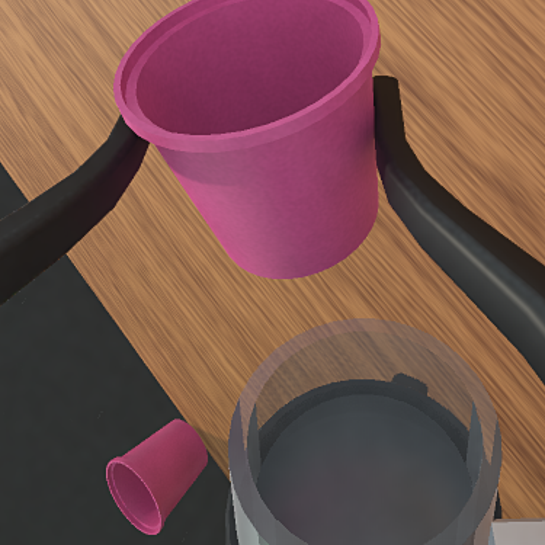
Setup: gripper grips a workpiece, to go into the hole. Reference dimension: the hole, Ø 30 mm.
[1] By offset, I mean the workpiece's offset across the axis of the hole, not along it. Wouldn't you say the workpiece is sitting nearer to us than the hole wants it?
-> No
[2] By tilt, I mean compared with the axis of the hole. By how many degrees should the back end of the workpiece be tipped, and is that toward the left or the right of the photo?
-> 11°, toward the right.
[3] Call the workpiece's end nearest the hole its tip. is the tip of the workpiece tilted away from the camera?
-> yes
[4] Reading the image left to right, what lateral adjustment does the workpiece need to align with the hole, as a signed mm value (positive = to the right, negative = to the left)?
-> +9.0 mm
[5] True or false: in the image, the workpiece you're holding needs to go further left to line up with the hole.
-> False
